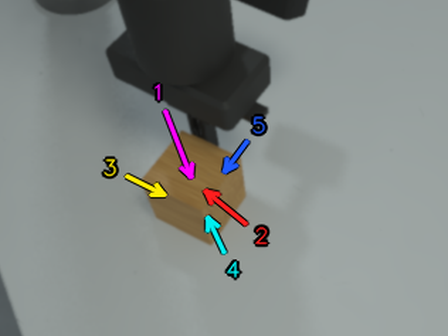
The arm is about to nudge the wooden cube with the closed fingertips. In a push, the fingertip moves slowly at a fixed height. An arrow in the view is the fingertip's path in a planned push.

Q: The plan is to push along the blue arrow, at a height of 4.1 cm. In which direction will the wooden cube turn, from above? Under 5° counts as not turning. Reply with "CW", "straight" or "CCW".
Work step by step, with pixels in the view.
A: The push goes from (246, 141) to (225, 171).
In the view, it goes mostly down.
The center of mass is at (196, 189). Projected to the push's height, it's at (193, 177).
The push's line passes right of the center of mass.
Pushing down, right of the center of mass, turns it clockwise.
Answer: CW
